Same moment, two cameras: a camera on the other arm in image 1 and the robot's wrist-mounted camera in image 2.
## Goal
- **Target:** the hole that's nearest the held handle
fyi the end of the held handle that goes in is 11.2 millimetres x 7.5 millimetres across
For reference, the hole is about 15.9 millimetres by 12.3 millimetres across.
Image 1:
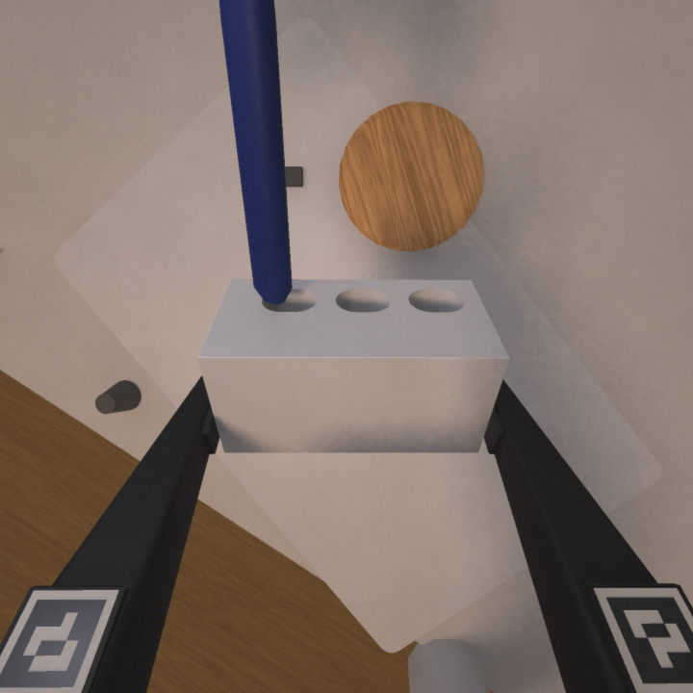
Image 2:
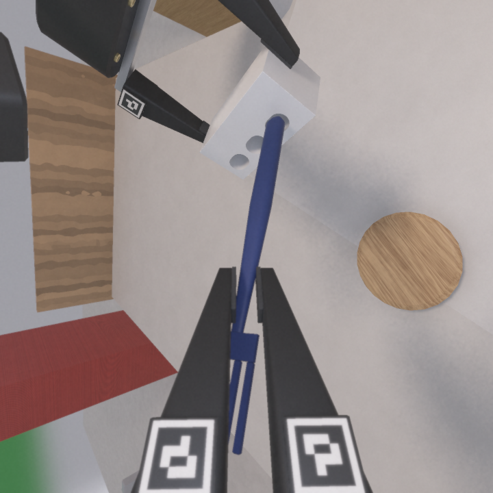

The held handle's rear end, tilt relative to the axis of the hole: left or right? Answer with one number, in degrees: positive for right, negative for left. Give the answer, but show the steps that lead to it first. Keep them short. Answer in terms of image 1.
Leading end at [274, 299]
50 mm back along its center line: [254, 86]
If it were straight, that would be at [249, 87]
The difference has a component of 5.4 px right
At about 4.99 px/mm, that's 5.4 / 4.99 = 1.1 mm
Its rear end leans asin(1.1 / 50) = 1° that way, so its leading end points left
Final answer: 1
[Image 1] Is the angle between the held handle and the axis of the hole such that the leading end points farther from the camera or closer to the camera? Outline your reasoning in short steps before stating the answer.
If it were straight, the held handle would be seen about 58° from end-on
It's seen about 60° from end-on
Its rear end leans 60 - 58 = 2° farther from the camera, so its leading end points closer to the camera
Final answer: Closer
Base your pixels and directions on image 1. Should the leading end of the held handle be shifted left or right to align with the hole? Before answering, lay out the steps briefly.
Leading end at [274, 299], hole at [289, 300]
Gap along the axis ≈ 2.3 mm
Pushed straight in, it lands at [274, 306]
Its miss has a component of 15.5 px left
Scale that way ≈ 3.56 px/mm
Offset = 15.5 / 3.56 = 4.4 mm
Final answer: Right
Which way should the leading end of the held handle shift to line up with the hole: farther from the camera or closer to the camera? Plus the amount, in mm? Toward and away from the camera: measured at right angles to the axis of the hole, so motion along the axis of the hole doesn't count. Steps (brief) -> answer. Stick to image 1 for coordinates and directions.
Image 1: leading end at [274, 299], hole at [289, 300]
Image 2: leading end at [276, 119], hole at [277, 124]
Let g be the gap along the axis, d the offset away from image 1's camera, and s the offset to the right in image 1
s ≈ -4.3 mm
In image 1 it looks 0.6 mm out along the axis: 0.85 g + 0.53 d + 0.01 s = 0.6
In image 2 it looks -1.0 mm across the axis (right is positive): 0.94 d - 0.33 s = -1.0
Solving: g = 2.4 mm, d = -2.6 mm
Final answer: 2.6 mm farther
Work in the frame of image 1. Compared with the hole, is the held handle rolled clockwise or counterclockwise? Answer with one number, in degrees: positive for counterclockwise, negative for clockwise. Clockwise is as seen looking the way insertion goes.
-30
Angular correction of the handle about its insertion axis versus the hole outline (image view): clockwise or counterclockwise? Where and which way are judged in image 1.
counterclockwise
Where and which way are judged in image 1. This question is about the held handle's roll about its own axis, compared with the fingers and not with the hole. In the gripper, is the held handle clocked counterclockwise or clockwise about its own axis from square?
Counterclockwise
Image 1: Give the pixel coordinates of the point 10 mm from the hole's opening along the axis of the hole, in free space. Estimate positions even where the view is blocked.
[286, 268]
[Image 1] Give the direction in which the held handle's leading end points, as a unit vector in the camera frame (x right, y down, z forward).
[-0.02, 0.80, 0.59]
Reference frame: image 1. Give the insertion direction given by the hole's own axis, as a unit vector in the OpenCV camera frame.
[-0.01, 0.78, 0.62]
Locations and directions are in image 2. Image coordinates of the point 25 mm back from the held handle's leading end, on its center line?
[270, 151]
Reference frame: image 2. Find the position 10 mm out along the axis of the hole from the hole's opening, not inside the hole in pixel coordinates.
[274, 136]
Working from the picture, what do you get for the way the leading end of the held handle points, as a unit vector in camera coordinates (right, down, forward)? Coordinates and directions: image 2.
[0.17, -0.88, 0.45]
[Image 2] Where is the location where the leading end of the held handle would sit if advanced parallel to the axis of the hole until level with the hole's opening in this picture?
[277, 117]
